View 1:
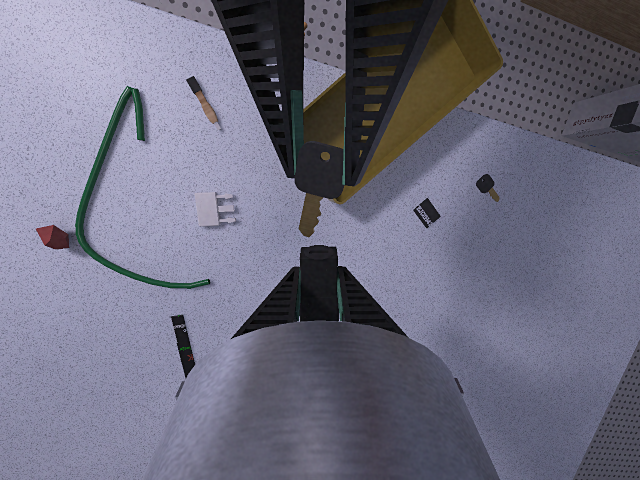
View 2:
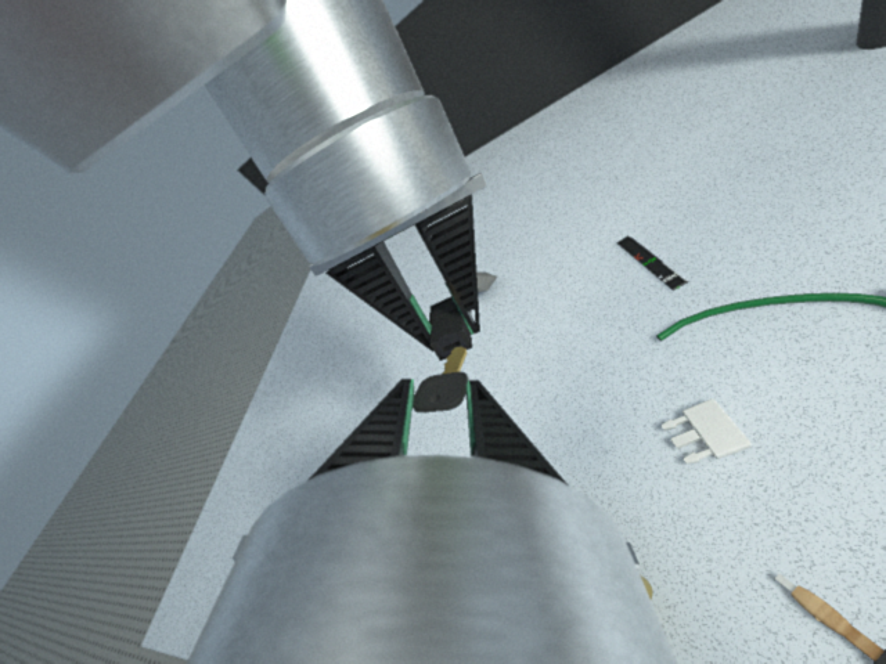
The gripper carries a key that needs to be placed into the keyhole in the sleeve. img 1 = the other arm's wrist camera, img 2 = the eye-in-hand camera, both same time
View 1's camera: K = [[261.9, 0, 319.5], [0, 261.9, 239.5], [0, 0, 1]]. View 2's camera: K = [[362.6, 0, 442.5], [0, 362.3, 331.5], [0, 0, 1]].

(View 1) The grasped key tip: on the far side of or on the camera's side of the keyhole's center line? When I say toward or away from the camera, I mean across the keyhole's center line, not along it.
Camera's side

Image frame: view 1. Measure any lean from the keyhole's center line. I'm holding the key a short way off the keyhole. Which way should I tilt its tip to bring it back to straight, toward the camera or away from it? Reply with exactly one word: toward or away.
toward

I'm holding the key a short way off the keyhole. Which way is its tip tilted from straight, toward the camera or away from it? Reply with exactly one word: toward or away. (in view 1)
away

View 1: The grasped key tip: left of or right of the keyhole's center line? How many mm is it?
5.6 mm left

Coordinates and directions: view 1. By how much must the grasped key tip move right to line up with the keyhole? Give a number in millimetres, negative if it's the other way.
5.6

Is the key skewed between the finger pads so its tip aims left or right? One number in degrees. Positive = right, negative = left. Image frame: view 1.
-15

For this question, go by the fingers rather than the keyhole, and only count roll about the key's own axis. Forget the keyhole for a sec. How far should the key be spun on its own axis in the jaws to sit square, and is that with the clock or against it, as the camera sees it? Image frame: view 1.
21 degrees with the clock

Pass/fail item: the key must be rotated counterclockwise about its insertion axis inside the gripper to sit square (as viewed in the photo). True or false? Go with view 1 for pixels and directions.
False

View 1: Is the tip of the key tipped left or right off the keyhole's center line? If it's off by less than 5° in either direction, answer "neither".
Left

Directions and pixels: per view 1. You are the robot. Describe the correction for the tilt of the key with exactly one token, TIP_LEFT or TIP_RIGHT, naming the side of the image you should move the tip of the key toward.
TIP_RIGHT
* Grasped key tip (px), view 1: [306, 235]
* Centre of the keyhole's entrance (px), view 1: [318, 251]
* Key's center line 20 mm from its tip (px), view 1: [315, 197]
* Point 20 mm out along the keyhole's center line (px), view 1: [318, 214]
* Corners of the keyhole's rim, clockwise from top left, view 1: [309, 250], [328, 250], [328, 253], [309, 253]
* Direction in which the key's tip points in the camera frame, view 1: [-0.22, 0.80, 0.56]
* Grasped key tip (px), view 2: [459, 348]
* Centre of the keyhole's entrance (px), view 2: [451, 346]
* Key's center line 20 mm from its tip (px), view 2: [448, 374]
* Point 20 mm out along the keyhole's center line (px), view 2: [452, 370]
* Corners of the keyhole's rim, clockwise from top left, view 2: [441, 348], [458, 340], [461, 344], [444, 352]
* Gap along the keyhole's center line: 10.7 mm
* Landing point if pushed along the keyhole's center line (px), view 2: [458, 336]
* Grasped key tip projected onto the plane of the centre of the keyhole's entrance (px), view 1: [307, 255]

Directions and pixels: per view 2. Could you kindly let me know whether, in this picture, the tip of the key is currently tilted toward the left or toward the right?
The tip is tilted toward the right.

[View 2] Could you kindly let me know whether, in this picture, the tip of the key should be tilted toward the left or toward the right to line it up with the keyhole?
The tip should be tilted toward the left.
